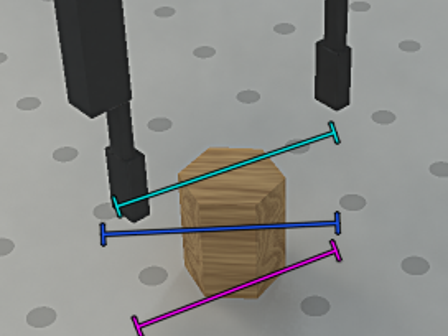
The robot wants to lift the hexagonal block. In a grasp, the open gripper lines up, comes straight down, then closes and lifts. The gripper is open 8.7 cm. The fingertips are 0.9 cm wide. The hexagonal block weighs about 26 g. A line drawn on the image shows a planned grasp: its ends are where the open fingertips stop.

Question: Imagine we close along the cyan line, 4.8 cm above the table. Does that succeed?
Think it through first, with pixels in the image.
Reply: Open fingertips: (116, 206) and (334, 132)
Way in: clear.
Between the pads: nothing. They close 0.4 cm short of it.
Answer: No
